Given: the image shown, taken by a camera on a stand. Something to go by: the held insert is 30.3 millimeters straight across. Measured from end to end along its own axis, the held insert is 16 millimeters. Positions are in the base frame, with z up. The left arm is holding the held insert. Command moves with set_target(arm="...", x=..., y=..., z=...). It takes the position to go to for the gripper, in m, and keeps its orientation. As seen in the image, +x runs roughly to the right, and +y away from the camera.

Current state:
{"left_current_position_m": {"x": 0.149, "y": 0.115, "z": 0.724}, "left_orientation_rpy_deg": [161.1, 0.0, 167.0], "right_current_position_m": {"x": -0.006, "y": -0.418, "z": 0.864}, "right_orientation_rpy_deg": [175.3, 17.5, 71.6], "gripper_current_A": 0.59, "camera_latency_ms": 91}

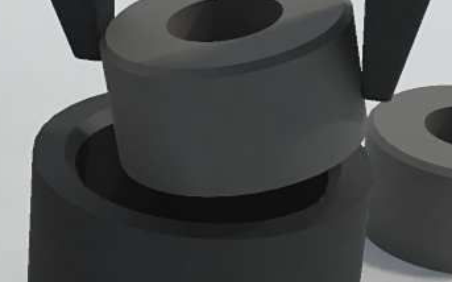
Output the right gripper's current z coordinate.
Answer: 0.864 m
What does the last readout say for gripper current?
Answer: 0.59 A
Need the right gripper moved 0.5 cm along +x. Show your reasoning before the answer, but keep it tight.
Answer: Now at {"x": -0.006, "y": -0.418, "z": 0.864}
Move by {"x": 0.005, "y": 0.000, "z": 0.000}
x: -0.006 + 0.005 = -0.001
y: -0.418 + 0.000 = -0.418
z: 0.864 + 0.000 = 0.864
=> set_target(arm="right", x=-0.001, y=-0.418, z=0.864)
